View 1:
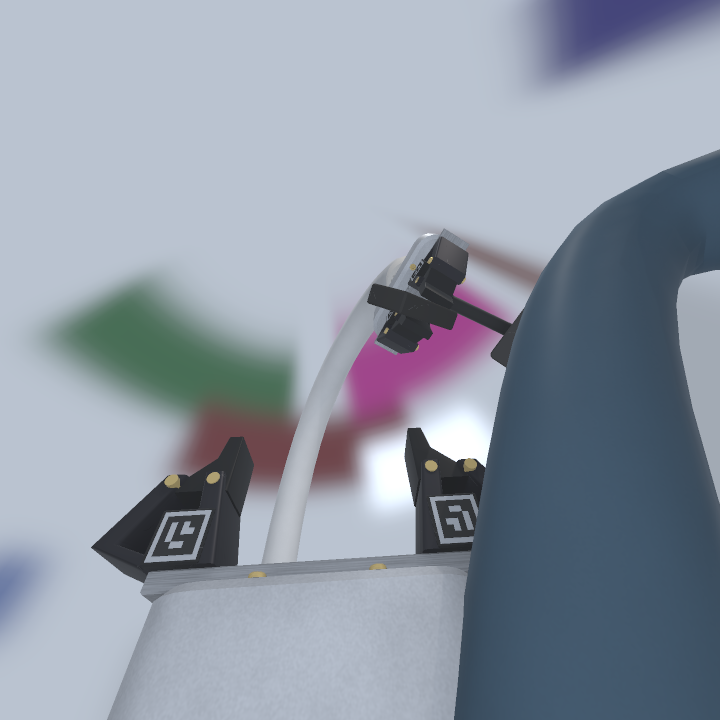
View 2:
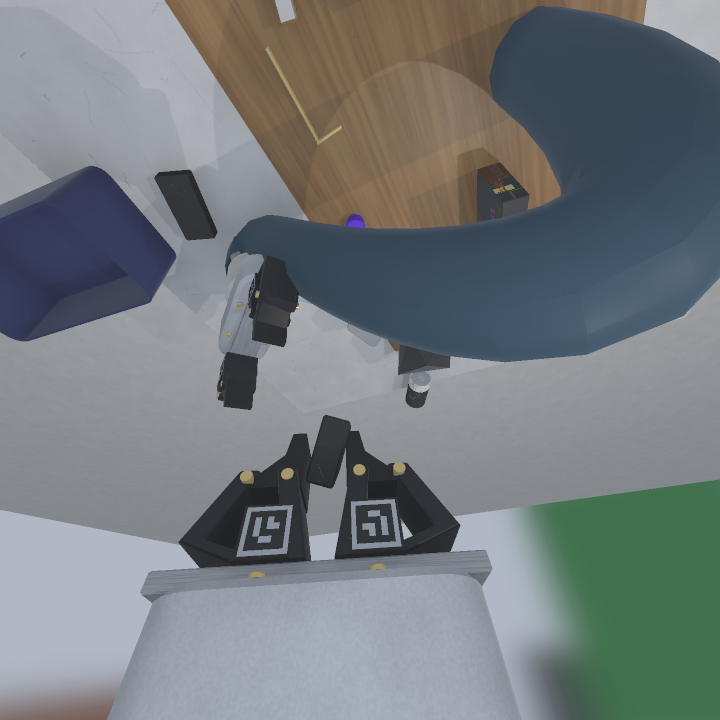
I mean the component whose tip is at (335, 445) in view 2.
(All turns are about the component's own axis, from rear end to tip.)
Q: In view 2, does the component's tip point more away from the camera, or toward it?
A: away
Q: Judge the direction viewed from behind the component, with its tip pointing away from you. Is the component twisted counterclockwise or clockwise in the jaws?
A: clockwise
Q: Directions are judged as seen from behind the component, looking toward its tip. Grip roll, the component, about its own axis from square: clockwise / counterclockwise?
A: clockwise
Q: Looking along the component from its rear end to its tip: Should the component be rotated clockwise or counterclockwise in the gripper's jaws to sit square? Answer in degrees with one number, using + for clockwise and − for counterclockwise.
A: -18
